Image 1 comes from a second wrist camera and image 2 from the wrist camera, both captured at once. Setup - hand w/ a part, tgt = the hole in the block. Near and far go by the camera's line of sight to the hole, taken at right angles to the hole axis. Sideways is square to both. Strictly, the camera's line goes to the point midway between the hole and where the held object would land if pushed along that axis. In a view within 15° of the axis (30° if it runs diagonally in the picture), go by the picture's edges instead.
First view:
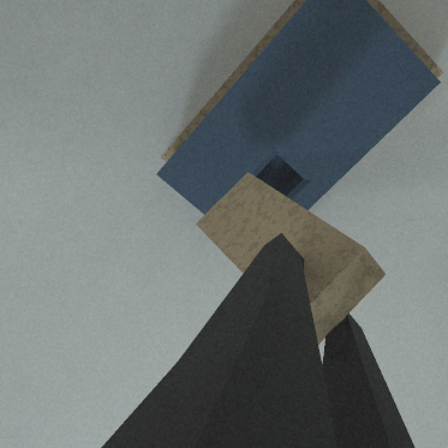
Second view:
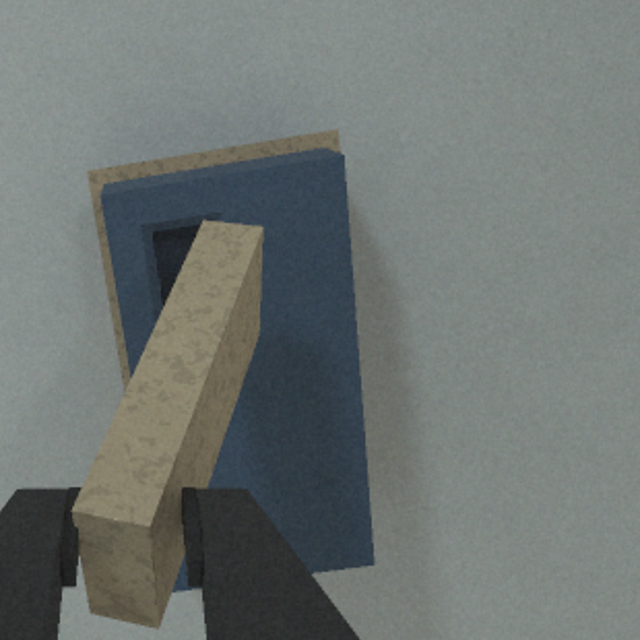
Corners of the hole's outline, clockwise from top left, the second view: (151, 233), (215, 223), (231, 349), (170, 358)
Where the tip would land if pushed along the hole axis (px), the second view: (224, 261)
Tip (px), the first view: (232, 208)
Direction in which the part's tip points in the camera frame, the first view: [-0.48, -0.37, 0.79]
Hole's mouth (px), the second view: (192, 292)
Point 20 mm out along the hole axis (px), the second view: (198, 318)

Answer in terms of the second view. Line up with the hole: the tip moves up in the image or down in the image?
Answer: Down

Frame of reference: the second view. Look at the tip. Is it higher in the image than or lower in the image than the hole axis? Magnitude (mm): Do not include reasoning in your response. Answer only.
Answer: Higher, 5.7 mm

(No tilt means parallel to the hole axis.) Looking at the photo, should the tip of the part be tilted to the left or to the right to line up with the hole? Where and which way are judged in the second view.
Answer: To the left.
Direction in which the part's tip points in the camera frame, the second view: [0.30, -0.71, 0.64]
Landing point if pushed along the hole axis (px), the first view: (240, 189)
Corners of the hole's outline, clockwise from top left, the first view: (276, 155), (303, 180), (255, 228), (228, 205)
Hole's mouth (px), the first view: (265, 193)
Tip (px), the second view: (232, 279)
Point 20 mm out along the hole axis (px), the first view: (257, 217)
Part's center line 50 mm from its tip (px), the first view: (313, 275)
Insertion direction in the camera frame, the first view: [0.04, -0.45, 0.89]

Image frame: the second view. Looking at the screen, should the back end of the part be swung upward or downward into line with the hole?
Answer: upward

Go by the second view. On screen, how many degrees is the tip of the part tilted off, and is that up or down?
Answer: 25°, up

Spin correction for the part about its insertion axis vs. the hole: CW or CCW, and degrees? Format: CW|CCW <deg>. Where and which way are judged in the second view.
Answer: CCW 9

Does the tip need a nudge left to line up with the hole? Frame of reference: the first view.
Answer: No

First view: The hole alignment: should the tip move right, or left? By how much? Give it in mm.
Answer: Right, 7.8 mm
